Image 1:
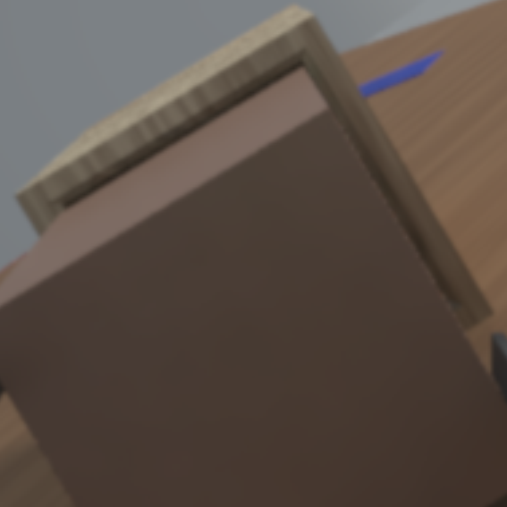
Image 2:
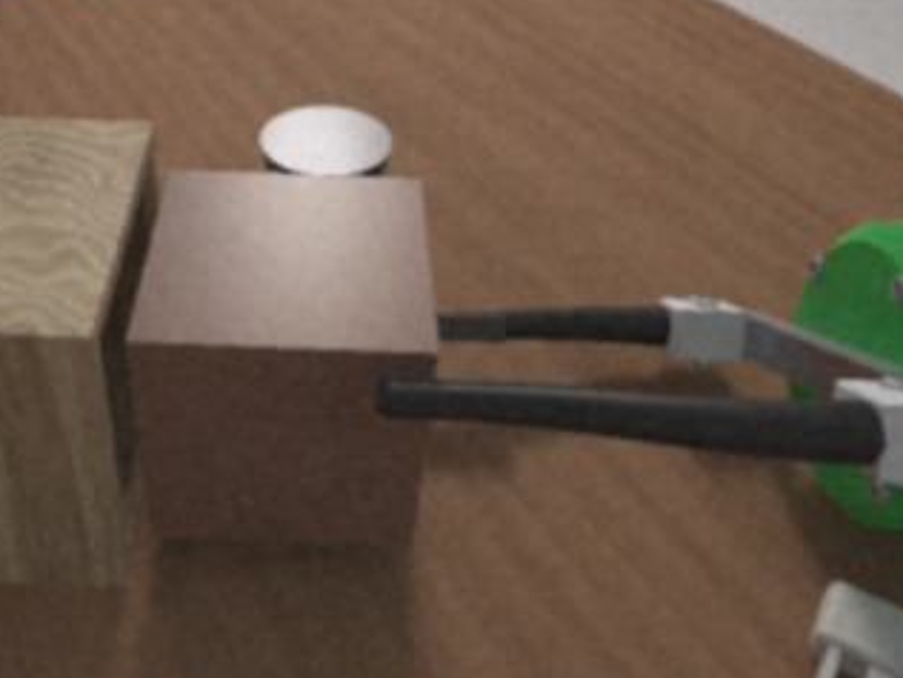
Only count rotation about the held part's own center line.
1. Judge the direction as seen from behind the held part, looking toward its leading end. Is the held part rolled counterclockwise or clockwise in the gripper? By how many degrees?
Counterclockwise, 31°
